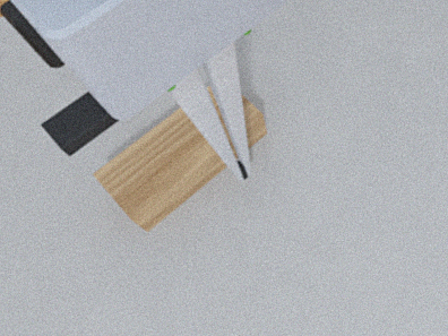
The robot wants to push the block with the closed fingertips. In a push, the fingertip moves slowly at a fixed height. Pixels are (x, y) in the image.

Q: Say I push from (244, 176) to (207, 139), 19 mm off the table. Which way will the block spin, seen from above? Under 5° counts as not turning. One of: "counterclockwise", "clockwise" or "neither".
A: counterclockwise
